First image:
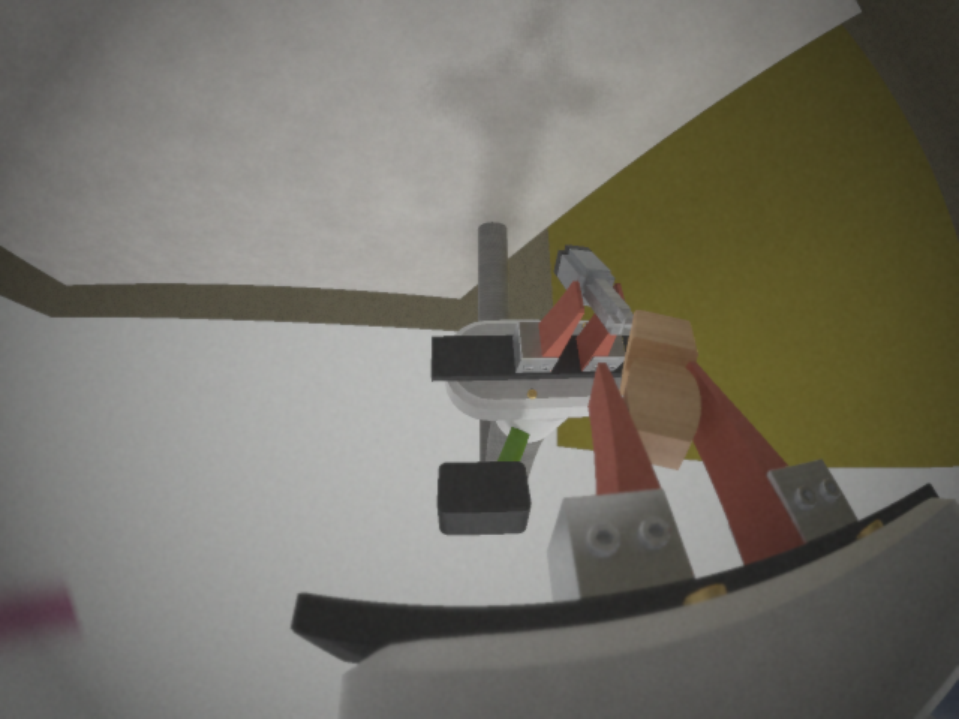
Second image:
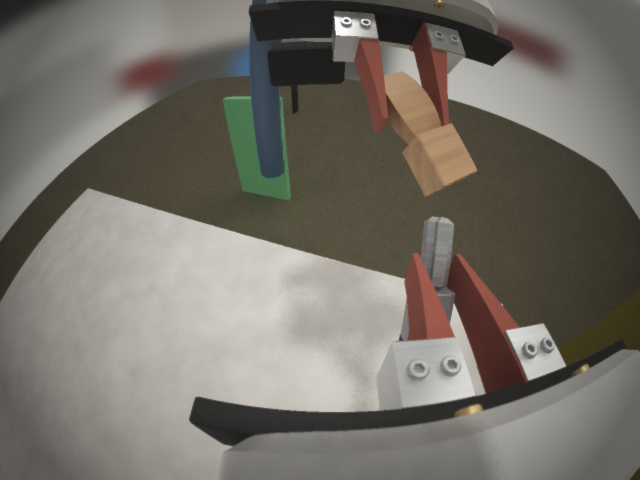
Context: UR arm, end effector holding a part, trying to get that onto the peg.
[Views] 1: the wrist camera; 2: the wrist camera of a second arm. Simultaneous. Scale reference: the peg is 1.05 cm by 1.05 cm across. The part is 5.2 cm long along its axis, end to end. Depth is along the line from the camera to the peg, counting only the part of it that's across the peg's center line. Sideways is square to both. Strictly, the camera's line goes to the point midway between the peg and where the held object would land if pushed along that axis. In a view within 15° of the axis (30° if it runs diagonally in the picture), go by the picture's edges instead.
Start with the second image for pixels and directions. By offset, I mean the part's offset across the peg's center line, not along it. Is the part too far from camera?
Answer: Yes
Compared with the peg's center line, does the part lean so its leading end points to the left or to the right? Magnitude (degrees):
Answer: Right, 28.9°
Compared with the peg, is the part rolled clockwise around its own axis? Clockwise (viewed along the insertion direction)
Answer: No
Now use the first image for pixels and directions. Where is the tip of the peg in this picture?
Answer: (622,324)
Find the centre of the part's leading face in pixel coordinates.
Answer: (657,341)
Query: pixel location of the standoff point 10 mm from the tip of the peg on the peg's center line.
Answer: (635,341)
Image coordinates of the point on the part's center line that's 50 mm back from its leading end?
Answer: (657,445)
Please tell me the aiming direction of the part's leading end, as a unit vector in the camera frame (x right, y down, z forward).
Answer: [0.38, -0.47, 0.79]
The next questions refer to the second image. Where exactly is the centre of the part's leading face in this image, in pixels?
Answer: (450,184)
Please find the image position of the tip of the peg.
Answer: (439,217)
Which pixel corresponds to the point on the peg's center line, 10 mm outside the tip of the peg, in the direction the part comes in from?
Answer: (440,191)
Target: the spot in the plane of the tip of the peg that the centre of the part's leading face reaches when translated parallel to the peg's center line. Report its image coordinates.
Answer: (449,219)
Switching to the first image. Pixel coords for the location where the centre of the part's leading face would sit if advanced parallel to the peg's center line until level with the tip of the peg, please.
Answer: (638,318)
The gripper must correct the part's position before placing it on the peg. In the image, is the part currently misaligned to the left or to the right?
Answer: To the right
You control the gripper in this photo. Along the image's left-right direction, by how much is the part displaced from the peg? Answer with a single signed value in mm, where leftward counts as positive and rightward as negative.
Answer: -5.6 mm
